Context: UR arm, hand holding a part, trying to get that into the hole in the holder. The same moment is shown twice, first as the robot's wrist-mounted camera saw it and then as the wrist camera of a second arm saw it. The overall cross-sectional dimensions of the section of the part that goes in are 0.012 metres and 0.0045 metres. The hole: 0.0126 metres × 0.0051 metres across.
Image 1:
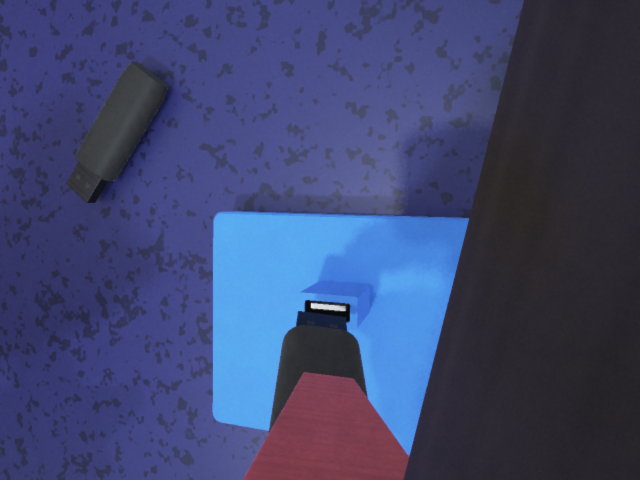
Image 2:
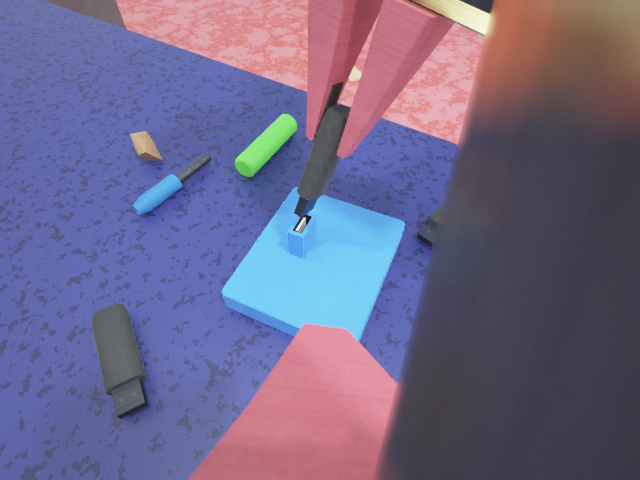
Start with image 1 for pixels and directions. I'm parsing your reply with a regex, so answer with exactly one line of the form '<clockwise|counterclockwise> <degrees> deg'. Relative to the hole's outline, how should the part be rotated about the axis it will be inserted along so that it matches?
counterclockwise 9 deg
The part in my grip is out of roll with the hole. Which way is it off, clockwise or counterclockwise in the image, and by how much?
Clockwise, by 9°.
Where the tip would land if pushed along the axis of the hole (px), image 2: [304, 222]
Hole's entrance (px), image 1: [327, 311]
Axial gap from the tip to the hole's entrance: 9 mm
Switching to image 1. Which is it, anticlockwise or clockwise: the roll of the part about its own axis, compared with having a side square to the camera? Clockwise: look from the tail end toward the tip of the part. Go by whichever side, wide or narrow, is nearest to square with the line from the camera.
Clockwise
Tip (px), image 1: [320, 321]
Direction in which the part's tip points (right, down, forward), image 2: [-0.31, 0.71, 0.63]
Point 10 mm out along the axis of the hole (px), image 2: [301, 210]
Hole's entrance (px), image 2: [302, 223]
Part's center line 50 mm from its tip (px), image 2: [339, 118]
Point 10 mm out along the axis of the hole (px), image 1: [316, 320]
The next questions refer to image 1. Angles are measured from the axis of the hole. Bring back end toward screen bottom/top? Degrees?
Toward screen top, 12°
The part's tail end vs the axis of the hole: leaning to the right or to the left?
Right
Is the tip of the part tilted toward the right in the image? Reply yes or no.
no
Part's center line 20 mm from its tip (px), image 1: [320, 366]
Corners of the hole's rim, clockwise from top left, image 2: [303, 213], [312, 216], [301, 233], [292, 230]
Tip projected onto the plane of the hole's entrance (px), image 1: [329, 313]
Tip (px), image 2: [303, 210]
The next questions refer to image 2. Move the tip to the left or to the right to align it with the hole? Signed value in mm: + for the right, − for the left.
-1
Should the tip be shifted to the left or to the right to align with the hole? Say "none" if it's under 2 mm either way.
none
